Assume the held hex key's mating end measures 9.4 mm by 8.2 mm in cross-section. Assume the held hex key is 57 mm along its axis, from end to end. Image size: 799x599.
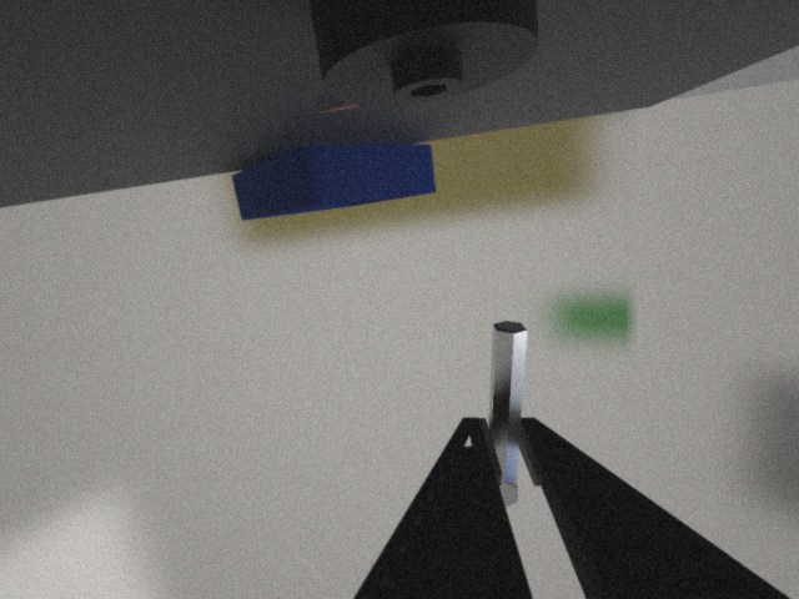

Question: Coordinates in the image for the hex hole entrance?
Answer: [428, 90]

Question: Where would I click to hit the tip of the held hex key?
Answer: [509, 325]

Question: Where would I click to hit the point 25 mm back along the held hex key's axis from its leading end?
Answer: [505, 406]

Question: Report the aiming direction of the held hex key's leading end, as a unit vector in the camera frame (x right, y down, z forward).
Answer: [-0.03, -0.96, -0.28]

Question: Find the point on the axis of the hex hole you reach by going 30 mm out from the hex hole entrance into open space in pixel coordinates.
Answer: [442, 216]

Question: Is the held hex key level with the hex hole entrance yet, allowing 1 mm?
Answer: No

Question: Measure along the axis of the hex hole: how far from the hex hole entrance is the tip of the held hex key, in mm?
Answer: 61.6 mm

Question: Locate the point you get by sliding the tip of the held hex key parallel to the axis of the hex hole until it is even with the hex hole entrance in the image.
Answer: [491, 78]

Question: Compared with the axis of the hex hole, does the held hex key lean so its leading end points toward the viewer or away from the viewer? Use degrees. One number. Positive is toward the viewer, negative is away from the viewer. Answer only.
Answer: 1

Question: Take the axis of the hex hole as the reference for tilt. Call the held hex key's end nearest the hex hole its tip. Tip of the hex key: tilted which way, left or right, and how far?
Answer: 7° to the right
